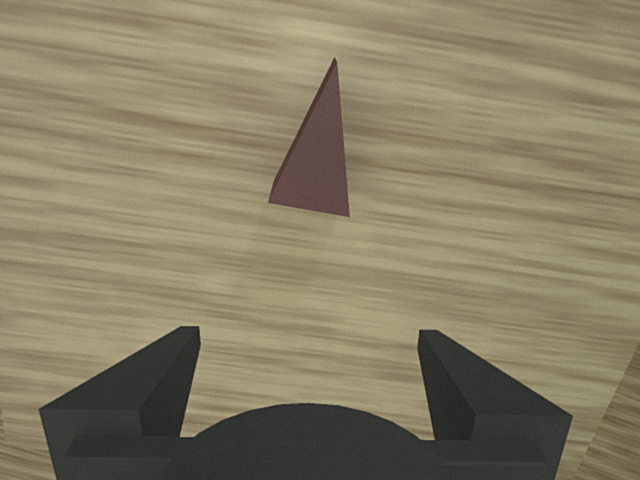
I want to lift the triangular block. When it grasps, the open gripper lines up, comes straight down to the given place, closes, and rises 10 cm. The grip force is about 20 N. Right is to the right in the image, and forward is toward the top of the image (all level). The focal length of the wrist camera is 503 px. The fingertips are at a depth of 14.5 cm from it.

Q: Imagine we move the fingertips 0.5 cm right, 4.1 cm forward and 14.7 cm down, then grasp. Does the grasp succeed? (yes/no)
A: yes
